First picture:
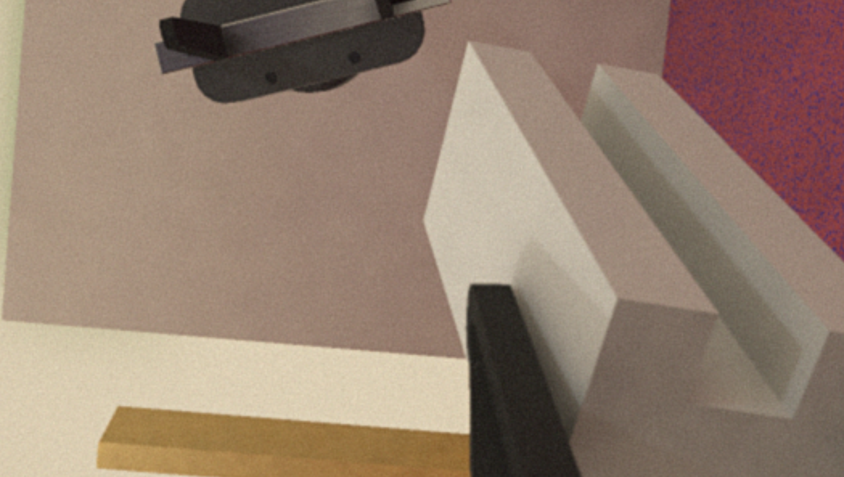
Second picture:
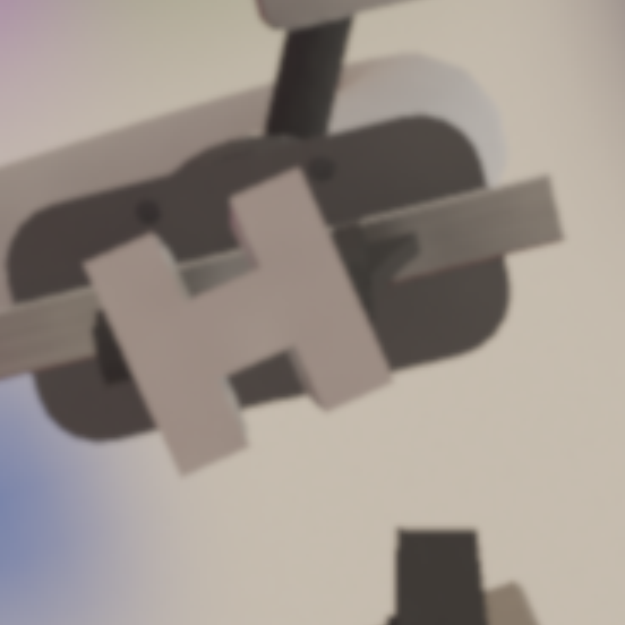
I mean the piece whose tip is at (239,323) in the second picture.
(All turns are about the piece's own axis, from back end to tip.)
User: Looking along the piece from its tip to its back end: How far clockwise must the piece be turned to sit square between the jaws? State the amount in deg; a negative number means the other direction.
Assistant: 10.3
